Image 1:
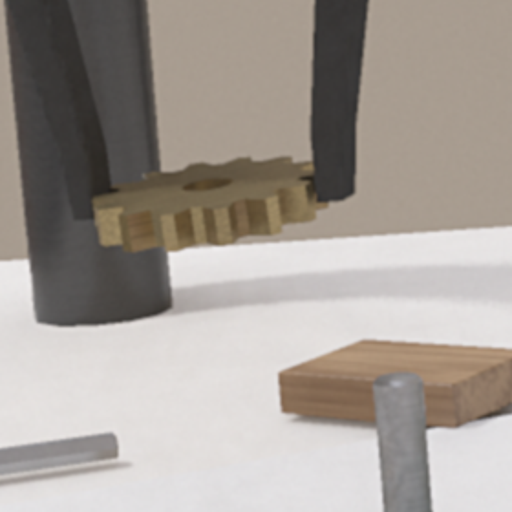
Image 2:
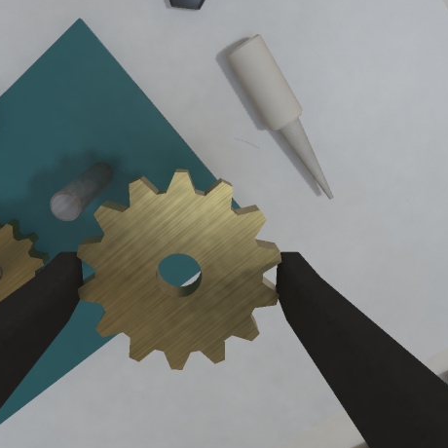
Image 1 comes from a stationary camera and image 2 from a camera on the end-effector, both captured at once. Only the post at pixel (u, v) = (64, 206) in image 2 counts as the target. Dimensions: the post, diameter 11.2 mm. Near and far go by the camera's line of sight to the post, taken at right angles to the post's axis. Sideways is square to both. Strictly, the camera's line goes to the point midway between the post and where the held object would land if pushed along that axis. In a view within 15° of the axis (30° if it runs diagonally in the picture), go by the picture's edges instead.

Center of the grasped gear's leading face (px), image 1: (213, 220)
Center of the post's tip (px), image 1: (397, 376)
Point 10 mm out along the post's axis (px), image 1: (393, 333)
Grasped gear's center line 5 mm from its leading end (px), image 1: (209, 199)
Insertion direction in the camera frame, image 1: [0.09, 0.99, 0.11]
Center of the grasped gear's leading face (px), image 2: (179, 266)
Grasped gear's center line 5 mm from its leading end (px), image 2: (179, 271)
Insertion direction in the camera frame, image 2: [0.03, -0.30, 0.95]
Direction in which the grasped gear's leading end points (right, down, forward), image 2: [0.00, -0.21, 0.98]
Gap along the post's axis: 36 mm
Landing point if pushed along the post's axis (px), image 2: (186, 226)
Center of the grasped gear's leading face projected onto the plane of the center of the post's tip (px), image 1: (226, 372)
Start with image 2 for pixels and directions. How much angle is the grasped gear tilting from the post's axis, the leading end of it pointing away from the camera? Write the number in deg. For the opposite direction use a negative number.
5.6
